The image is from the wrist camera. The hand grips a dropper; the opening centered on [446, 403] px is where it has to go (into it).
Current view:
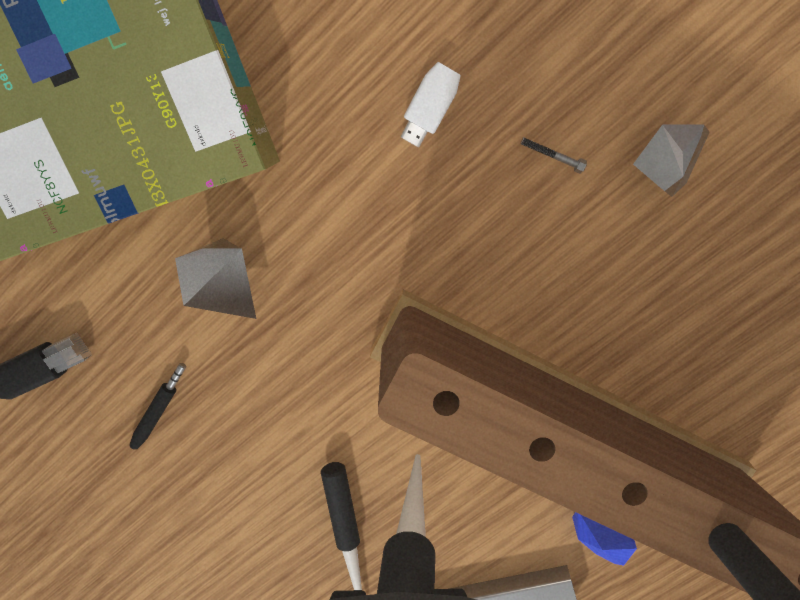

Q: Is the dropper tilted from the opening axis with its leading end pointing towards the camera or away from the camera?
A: Towards
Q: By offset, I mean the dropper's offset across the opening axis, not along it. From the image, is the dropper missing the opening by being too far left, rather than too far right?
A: Yes
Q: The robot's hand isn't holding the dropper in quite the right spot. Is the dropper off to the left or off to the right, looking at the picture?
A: It's off to the left.
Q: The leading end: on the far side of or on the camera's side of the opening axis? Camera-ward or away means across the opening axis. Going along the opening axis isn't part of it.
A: Far side
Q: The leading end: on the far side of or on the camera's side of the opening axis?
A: Far side
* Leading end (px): [417, 456]
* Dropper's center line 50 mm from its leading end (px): [407, 575]
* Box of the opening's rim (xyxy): [432, 390, 459, 415]
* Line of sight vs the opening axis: 22°
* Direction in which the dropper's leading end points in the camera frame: [0.07, -0.25, 0.96]
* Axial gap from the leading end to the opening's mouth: 18 mm
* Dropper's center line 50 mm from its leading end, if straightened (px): [427, 566]
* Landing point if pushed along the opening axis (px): [415, 430]
